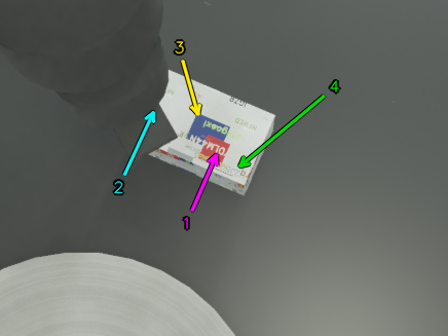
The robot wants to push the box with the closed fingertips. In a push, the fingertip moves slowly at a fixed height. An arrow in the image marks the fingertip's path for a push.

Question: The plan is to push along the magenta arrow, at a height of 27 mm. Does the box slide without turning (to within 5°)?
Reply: No
